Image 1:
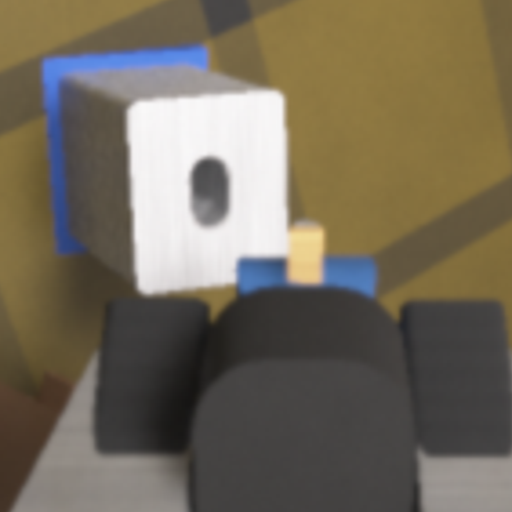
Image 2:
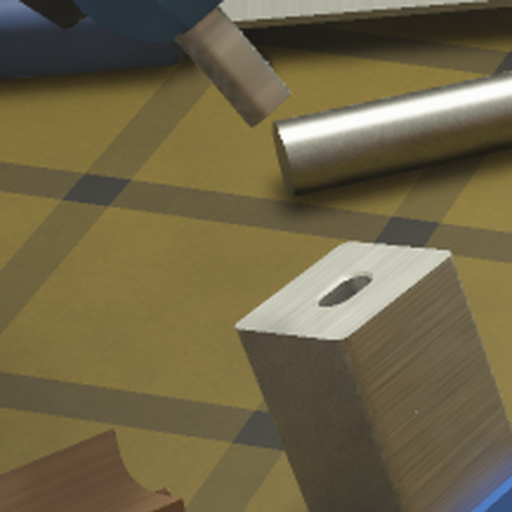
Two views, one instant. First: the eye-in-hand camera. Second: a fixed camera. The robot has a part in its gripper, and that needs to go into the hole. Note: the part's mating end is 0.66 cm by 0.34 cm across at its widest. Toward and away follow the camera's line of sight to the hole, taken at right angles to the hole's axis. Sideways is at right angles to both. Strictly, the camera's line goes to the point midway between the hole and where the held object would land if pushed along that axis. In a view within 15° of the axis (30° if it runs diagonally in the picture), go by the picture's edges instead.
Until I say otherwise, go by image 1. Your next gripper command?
Tilt the part's back end 17.6° toward the top of the picture and 16.9° to the far side, pivoting on its tip. Move the part 0.8 mm toward the top of the picture and 1.6 mm to the near side. Then slide it straight in.
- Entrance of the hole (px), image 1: (210, 192)
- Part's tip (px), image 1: (305, 252)
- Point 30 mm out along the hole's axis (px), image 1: (323, 251)
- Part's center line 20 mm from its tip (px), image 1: (304, 335)
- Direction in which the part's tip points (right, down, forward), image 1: [0.01, -0.43, 0.90]
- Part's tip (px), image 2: (271, 110)
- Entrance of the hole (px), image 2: (343, 289)
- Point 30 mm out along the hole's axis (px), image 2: (254, 50)
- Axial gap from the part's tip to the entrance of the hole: 23.6 mm
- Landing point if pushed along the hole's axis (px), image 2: (341, 296)
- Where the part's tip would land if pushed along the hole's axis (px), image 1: (219, 206)
